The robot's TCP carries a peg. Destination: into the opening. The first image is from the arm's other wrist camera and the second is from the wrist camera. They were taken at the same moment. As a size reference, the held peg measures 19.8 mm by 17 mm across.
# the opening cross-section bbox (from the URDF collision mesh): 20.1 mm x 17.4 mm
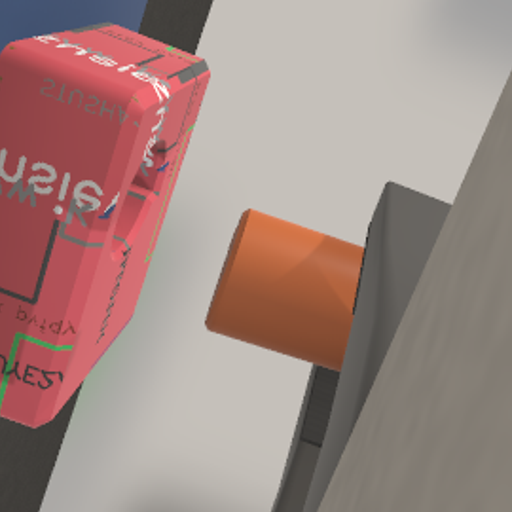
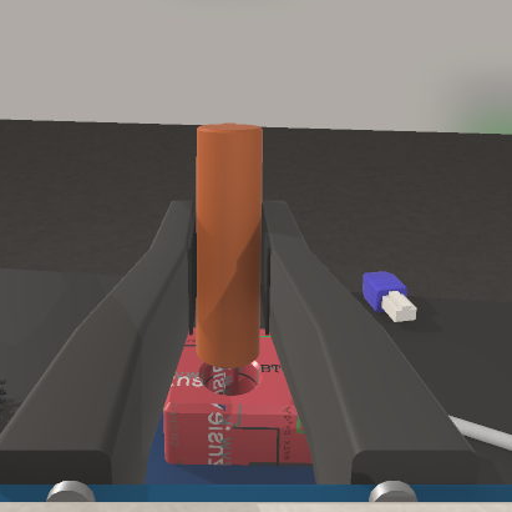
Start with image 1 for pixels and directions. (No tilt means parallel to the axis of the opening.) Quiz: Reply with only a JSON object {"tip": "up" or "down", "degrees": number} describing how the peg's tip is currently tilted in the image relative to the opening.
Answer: {"tip": "down", "degrees": 2}
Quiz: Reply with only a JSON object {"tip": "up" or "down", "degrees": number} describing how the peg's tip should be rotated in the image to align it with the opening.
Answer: {"tip": "up", "degrees": 2}
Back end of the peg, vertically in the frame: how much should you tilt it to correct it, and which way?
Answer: 2°, down
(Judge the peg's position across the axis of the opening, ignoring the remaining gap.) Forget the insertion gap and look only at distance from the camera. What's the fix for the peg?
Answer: Move it away from the camera.
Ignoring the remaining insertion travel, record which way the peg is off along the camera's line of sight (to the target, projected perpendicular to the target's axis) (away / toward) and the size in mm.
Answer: Toward, 12.3 mm
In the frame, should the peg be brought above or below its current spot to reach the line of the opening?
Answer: Above
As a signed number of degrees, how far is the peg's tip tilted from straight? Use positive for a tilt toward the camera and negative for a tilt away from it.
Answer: +6°
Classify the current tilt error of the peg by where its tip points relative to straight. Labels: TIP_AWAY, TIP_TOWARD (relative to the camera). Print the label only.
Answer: TIP_TOWARD
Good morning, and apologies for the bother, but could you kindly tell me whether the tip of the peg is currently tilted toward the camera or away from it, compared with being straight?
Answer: Toward
